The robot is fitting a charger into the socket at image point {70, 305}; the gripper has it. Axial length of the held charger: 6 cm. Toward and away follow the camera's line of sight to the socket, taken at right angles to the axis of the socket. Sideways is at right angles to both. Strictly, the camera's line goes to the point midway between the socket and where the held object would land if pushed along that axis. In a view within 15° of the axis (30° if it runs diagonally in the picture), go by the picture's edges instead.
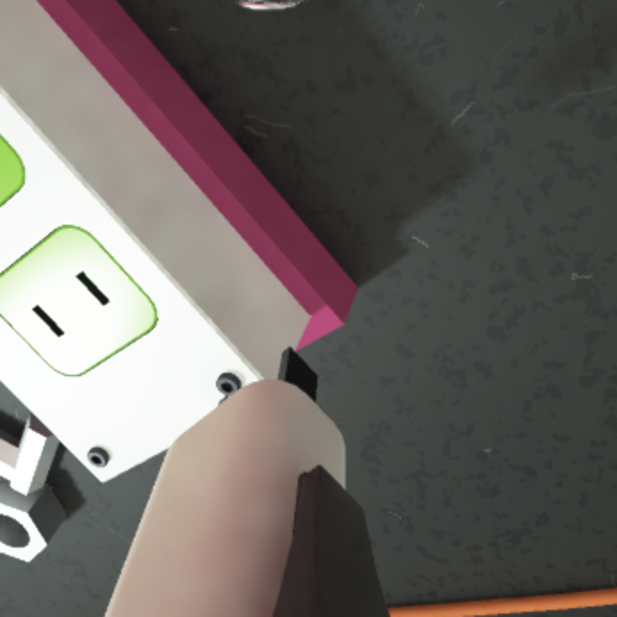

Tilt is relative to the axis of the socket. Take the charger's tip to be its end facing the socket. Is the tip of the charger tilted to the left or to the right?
The tip is tilted to the left.
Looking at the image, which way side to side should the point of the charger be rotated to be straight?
Right
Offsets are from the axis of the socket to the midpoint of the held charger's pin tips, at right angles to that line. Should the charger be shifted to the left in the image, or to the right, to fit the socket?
It should be shifted to the left.
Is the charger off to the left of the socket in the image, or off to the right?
It's off to the right.
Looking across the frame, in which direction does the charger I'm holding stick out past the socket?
To the right.
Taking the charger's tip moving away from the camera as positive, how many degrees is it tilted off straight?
16°
